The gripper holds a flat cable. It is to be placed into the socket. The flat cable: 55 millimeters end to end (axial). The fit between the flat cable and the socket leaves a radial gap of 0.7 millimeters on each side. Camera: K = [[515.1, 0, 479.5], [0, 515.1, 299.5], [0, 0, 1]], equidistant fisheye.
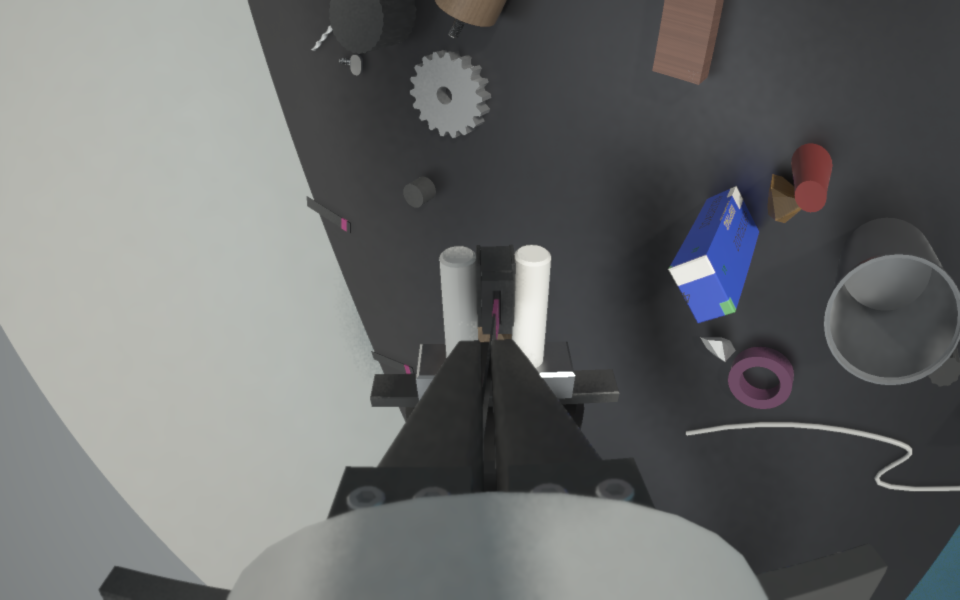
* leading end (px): [497, 304]
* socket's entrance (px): [497, 308]
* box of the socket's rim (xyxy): [493, 290, 501, 325]
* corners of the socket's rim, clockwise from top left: [493, 291], [501, 290], [501, 324], [493, 325]
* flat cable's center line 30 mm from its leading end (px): [487, 382]
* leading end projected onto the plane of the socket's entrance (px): [497, 300]
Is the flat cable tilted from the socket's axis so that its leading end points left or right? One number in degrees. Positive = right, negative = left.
8
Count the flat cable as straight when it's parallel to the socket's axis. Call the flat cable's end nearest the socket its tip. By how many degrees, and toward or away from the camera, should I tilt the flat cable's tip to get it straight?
9 degrees, away from the camera.
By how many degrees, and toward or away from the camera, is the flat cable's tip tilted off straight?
9 degrees, toward the camera.
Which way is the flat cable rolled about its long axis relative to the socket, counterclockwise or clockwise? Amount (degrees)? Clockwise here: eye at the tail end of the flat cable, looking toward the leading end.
counterclockwise, 1 deg
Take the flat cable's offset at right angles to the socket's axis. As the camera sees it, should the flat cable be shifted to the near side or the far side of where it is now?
the far side
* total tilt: 11 deg
